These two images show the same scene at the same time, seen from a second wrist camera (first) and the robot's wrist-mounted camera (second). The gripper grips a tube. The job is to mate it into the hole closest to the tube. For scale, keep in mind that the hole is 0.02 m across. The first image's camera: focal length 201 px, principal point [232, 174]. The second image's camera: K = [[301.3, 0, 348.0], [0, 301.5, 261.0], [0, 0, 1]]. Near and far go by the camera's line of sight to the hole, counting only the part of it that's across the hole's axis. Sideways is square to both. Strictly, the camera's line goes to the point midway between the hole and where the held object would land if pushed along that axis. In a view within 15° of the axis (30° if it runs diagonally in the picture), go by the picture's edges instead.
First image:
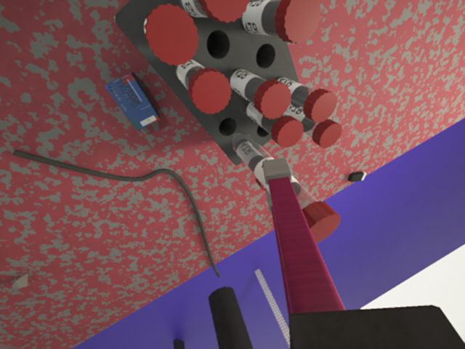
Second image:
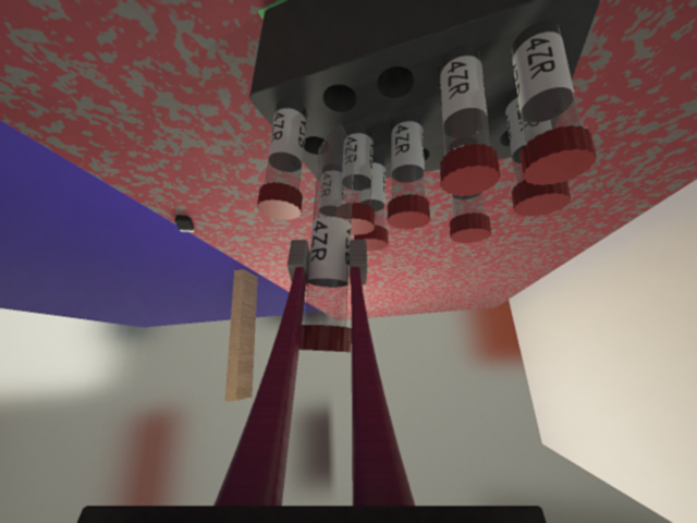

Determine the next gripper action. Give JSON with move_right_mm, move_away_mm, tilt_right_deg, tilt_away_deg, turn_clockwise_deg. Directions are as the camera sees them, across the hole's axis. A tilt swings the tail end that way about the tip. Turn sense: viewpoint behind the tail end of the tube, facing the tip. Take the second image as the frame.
{"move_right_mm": -0.1, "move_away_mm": 0.1, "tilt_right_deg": 0, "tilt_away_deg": 0, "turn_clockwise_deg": 0}
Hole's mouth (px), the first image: [227, 127]
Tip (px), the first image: [234, 135]
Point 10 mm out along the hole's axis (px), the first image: [231, 131]
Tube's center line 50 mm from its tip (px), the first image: [259, 161]
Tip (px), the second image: [338, 126]
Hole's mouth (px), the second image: [339, 98]
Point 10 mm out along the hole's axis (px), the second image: [339, 112]
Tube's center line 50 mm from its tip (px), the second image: [332, 207]
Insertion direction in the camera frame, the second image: [0.05, -0.96, 0.29]
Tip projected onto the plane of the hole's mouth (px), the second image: [340, 98]
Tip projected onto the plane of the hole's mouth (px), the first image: [227, 127]
